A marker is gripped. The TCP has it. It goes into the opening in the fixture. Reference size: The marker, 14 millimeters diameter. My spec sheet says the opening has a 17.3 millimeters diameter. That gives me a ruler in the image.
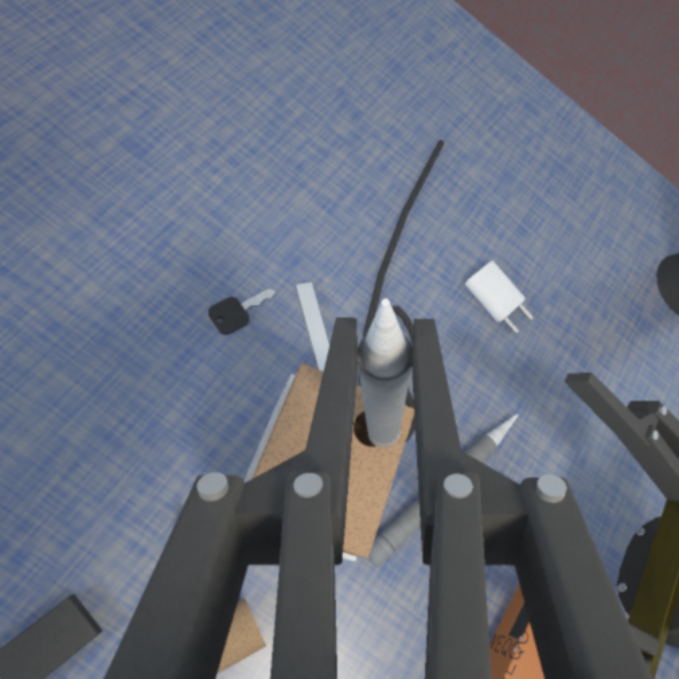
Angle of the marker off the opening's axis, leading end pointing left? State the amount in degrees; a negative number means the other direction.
-16
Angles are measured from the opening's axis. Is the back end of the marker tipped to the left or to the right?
left
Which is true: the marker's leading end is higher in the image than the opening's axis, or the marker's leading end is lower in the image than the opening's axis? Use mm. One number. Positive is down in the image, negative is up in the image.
2.6
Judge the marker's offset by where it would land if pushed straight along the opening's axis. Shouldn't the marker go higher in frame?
Yes
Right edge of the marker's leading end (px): (397, 433)
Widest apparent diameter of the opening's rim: 38 px
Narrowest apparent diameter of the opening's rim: 36 px
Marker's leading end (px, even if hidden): (384, 433)
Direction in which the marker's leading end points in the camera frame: [-0.03, 0.29, 0.96]
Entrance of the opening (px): (371, 428)
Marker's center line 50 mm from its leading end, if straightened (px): (422, 410)
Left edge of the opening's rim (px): (353, 427)
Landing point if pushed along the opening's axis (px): (382, 434)
